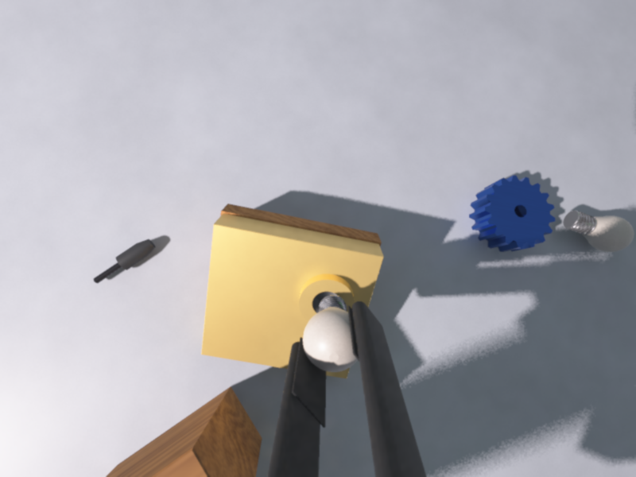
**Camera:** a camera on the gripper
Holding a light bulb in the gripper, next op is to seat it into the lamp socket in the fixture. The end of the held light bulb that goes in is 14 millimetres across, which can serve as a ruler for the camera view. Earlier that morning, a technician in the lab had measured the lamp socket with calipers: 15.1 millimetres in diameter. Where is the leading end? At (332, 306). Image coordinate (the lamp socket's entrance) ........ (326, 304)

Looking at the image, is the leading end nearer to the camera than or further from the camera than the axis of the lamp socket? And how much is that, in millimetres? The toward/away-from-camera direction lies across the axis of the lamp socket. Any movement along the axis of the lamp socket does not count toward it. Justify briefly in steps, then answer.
Leading end at (332, 306), lamp socket at (326, 304)
Gap along the axis ≈ 2.9 mm
Pushed straight in, it lands at (332, 303)
Its miss has a component of 0.4 px nearer to the camera
Scale that way ≈ 1.67 px/mm
Offset = 0.4 / 1.67 = 0.2 mm
Answer: 0.2 mm nearer

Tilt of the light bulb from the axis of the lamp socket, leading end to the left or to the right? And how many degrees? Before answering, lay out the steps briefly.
Leading end at (332, 306)
30 mm back along its center line: (333, 339)
If it were straight, that would be at (334, 346)
The difference has a component of 1.0 px to the left
At about 2.37 px/mm, that's 1.0 / 2.37 = 0.4 mm
Its rear end leans asin(0.4 / 30) = 1° that way, so its leading end points to the right
Answer: 1 degree right

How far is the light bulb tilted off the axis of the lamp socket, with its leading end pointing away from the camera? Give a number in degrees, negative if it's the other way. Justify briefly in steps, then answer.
If it were straight, the light bulb would be seen about 33° from end-on
It's seen about 27° from end-on
Its rear end leans 33 - 27 = 6° nearer to the camera, so its leading end points further from the camera
Answer: 6
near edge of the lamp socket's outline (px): (326, 291)
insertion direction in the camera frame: [0.01, -0.37, 0.93]
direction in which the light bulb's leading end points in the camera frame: [0.02, -0.26, 0.96]
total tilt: 7 degrees
